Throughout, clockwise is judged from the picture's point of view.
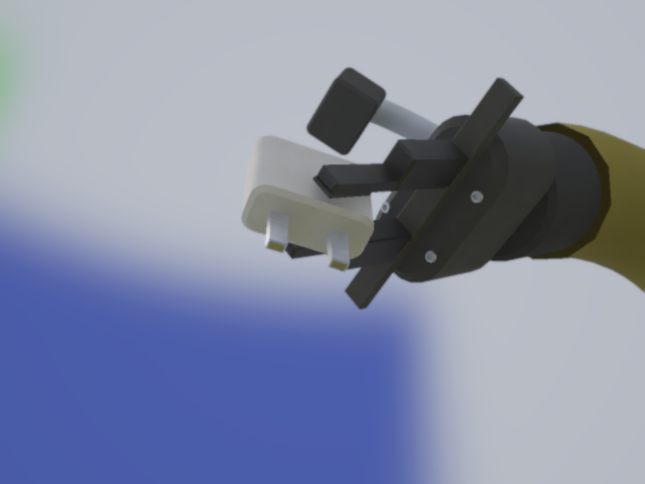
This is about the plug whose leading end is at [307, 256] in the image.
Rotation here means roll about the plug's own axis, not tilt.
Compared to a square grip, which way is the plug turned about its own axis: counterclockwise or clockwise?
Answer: Counterclockwise
